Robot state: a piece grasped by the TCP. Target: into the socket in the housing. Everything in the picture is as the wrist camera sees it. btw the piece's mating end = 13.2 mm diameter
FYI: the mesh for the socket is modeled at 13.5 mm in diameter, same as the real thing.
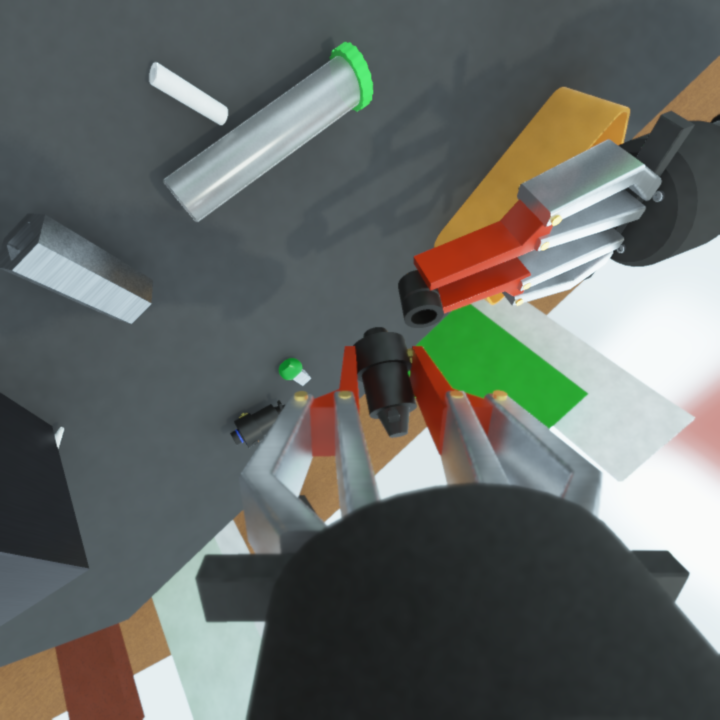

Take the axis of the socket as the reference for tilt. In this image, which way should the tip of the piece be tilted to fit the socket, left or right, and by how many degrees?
Right, 4 degrees

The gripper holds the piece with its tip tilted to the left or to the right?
The tip is tilted to the left.

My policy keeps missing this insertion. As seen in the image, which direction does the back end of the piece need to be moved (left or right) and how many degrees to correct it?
Left, 4 degrees

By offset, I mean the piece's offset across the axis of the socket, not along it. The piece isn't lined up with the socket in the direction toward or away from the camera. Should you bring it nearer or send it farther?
Nearer

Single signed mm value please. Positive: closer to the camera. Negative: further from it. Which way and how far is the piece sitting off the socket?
-5.0

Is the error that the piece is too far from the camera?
Yes

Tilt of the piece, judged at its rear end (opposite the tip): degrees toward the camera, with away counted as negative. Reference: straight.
-4°

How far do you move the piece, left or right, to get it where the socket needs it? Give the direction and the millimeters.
26.3 mm right
